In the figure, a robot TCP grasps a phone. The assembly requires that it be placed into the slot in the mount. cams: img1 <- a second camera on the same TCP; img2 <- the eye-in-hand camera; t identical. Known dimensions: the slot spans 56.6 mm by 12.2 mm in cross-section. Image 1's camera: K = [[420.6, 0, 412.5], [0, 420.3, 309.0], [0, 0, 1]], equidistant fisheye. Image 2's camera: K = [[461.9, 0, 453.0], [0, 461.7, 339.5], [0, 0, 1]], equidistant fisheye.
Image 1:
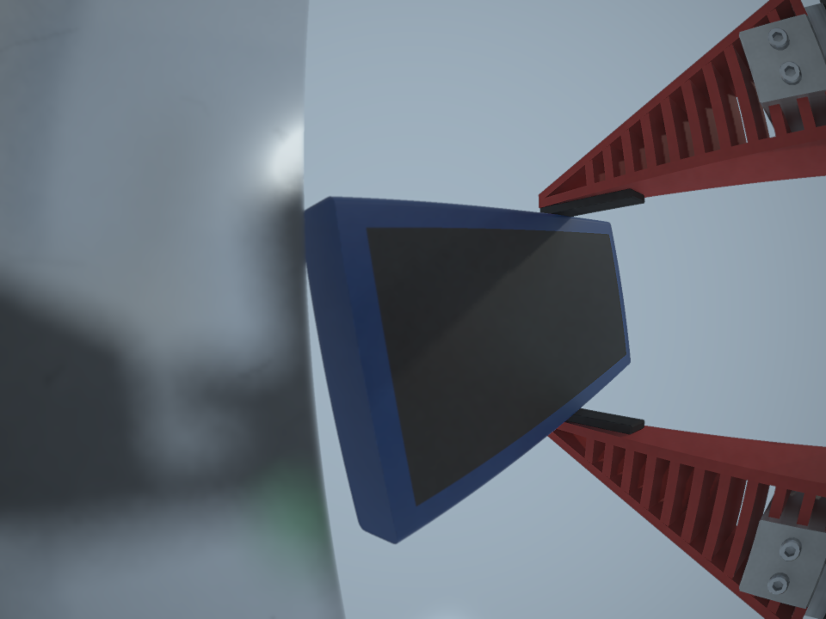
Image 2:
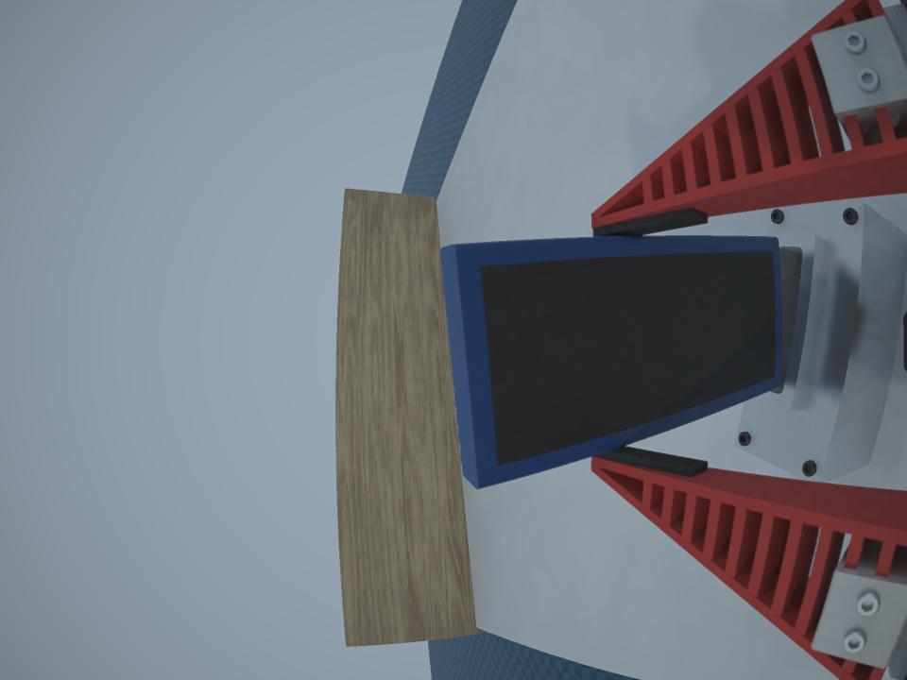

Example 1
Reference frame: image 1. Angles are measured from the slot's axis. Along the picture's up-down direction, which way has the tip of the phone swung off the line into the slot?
Downward
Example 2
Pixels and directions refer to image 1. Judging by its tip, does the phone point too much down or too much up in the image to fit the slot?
down
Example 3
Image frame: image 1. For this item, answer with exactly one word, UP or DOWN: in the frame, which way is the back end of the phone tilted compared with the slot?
UP
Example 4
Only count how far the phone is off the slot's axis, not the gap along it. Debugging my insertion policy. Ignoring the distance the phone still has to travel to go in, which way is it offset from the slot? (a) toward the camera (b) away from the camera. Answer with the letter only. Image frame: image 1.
a
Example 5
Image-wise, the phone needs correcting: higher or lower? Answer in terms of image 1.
Higher
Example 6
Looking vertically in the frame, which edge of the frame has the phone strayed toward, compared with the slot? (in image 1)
The bottom edge
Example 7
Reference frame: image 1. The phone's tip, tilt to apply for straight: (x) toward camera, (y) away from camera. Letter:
x
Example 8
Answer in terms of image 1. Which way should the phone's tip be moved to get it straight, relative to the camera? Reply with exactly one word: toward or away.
toward
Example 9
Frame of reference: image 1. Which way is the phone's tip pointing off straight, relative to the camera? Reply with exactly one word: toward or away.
away
